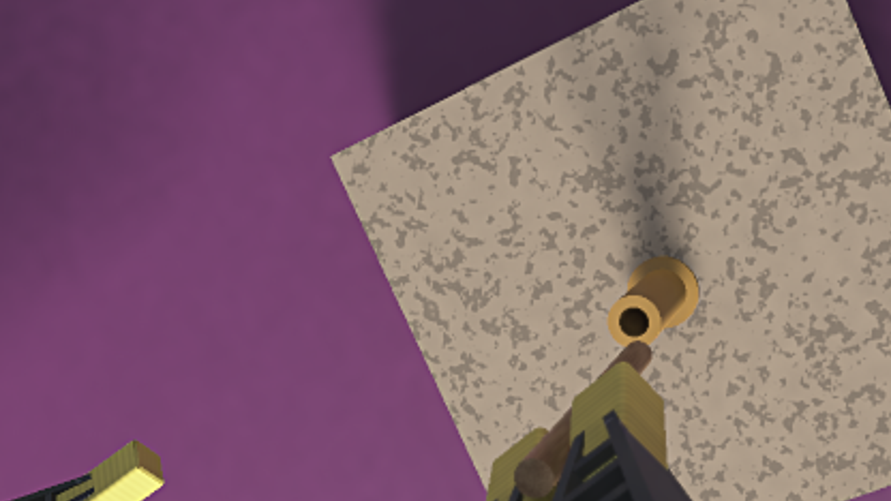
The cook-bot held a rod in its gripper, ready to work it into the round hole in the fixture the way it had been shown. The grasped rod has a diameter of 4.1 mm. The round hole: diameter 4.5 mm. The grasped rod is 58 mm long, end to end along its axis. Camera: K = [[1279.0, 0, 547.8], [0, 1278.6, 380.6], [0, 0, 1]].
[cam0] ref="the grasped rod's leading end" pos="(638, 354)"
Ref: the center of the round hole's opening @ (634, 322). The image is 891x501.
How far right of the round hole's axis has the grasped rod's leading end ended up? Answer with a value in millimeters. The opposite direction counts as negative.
2.3
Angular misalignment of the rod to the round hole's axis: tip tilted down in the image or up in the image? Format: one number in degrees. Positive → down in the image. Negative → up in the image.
0
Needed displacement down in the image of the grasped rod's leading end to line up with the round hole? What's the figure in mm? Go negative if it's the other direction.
-2.9
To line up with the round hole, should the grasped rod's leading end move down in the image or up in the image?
up
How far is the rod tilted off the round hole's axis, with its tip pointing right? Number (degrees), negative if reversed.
0
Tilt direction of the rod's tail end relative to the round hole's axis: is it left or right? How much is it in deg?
0°
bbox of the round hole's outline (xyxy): [618, 307, 649, 337]
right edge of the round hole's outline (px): (649, 322)
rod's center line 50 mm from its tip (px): (553, 455)
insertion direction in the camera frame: [0.24, -0.23, 0.94]
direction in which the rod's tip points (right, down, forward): [0.24, -0.23, 0.94]
